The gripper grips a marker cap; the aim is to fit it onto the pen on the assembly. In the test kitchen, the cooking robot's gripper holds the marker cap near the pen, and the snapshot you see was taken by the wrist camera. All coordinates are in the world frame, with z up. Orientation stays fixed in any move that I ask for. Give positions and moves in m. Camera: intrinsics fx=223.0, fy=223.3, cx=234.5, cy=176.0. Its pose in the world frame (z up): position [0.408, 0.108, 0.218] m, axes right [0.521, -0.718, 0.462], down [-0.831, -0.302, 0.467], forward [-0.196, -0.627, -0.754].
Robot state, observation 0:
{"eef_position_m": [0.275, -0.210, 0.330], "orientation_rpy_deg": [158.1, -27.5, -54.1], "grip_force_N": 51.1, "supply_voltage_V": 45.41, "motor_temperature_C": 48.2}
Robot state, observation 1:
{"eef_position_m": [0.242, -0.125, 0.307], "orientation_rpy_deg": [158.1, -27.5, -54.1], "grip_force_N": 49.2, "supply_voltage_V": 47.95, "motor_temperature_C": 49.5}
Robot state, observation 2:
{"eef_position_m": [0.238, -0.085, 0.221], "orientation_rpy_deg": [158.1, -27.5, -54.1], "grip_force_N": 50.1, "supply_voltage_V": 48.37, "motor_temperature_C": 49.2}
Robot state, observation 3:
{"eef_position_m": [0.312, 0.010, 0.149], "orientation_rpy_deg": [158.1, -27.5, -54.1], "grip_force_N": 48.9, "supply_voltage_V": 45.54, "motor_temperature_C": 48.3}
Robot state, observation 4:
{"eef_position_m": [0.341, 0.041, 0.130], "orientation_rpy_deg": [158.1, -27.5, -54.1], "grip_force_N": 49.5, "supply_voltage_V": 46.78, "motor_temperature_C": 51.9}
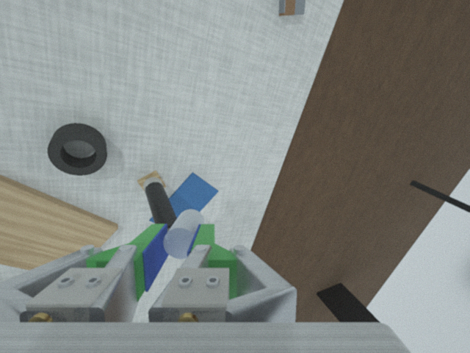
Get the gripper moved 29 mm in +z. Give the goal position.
[0.341, 0.041, 0.159]

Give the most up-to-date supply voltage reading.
46.78 V
